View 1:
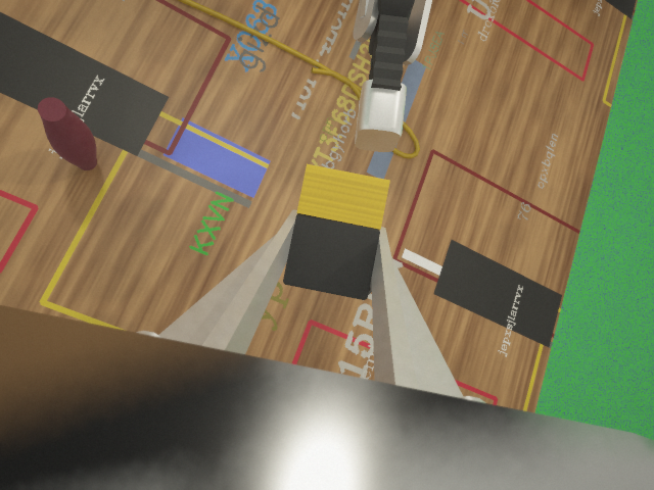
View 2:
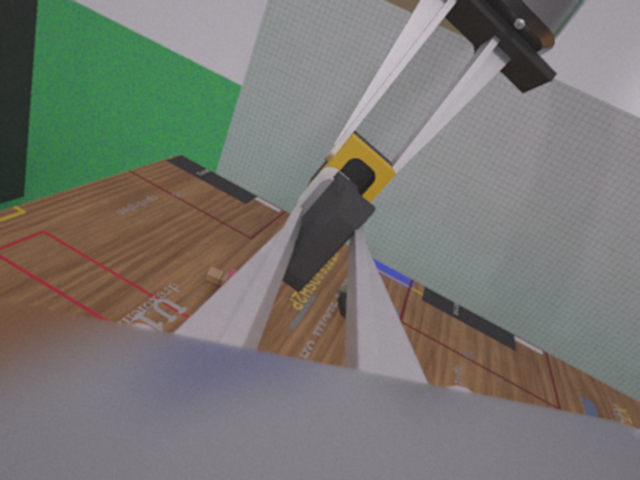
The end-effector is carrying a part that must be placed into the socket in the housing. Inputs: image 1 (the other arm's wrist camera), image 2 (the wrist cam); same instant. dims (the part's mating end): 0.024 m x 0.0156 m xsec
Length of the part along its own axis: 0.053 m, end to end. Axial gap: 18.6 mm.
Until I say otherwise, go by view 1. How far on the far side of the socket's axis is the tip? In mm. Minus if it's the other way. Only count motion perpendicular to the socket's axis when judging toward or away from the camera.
7.1

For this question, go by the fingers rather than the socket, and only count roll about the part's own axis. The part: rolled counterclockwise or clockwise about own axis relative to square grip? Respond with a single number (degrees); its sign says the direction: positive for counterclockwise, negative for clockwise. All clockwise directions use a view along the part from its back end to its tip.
-29

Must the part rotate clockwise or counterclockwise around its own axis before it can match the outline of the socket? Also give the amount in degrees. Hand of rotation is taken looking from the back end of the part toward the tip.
0°

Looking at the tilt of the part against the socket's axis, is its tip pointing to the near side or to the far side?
near side

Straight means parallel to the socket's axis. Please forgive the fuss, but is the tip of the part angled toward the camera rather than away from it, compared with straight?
Yes

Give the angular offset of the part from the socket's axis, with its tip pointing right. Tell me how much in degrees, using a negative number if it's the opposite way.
4

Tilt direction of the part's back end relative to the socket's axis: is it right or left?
left

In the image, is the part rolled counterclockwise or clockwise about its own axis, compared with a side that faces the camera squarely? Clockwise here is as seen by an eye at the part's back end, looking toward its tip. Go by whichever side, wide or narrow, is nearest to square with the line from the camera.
counterclockwise
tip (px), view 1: (376, 141)
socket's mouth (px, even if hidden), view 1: (346, 183)
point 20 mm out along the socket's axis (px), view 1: (357, 127)
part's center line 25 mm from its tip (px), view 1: (384, 76)
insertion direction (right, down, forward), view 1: [-0.19, 0.98, -0.06]
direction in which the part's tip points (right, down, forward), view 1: [-0.12, 0.99, -0.10]
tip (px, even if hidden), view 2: (325, 194)
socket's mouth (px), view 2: (349, 184)
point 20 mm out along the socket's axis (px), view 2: (349, 195)
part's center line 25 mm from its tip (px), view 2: (323, 216)
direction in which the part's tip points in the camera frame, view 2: [0.04, -0.42, 0.91]
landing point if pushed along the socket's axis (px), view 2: (327, 184)
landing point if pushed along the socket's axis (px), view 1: (367, 191)
